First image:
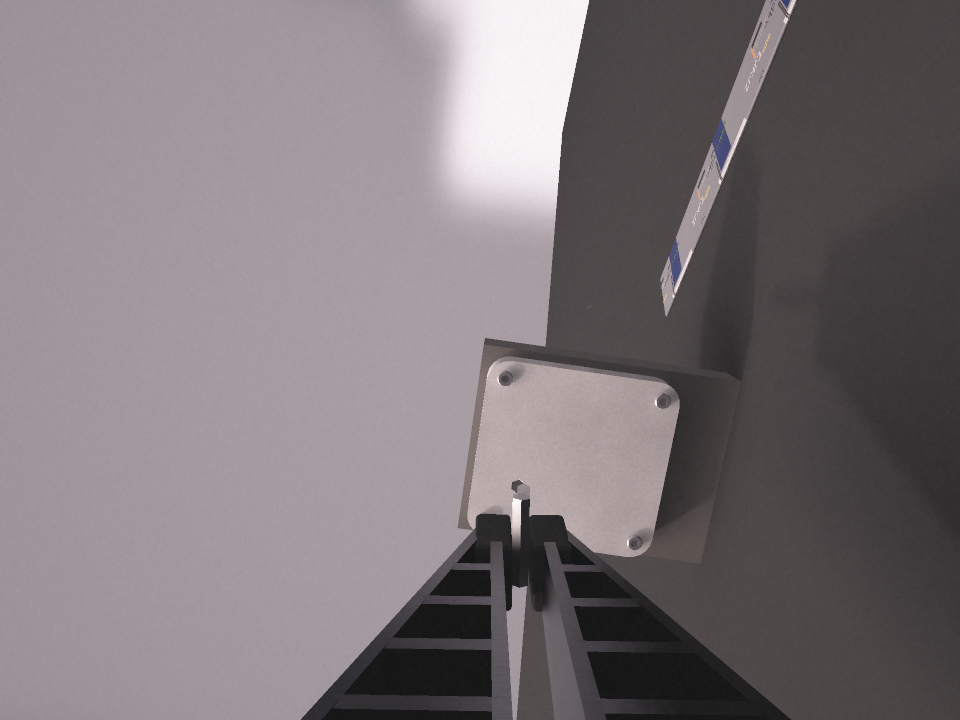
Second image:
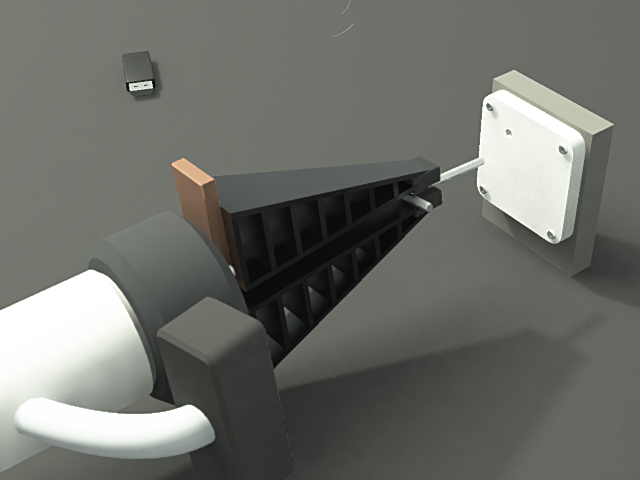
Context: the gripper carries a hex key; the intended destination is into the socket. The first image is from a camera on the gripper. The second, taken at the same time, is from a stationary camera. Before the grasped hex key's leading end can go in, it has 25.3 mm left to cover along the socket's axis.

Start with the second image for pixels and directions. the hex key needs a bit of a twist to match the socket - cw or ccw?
cw
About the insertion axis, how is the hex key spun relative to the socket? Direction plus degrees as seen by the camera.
CCW 7.4°
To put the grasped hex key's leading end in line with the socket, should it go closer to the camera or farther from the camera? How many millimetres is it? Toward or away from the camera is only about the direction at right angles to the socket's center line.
farther, 7.1 mm
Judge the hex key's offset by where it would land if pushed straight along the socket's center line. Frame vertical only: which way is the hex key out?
Toward the bottom
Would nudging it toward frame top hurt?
No
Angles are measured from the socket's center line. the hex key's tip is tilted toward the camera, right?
no
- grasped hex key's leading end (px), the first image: (523, 489)
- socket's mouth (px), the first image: (518, 486)
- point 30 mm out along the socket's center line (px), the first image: (520, 529)
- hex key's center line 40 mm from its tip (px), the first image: (520, 560)
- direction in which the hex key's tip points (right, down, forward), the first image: [0.08, -0.16, 0.98]
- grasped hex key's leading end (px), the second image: (482, 160)
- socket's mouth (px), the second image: (508, 133)
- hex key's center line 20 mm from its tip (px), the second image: (449, 175)
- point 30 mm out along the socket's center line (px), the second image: (460, 155)
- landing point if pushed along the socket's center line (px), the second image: (523, 141)
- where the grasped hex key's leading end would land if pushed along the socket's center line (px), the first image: (521, 457)
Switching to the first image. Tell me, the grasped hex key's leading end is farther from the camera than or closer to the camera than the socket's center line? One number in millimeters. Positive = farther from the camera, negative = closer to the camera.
-9.2
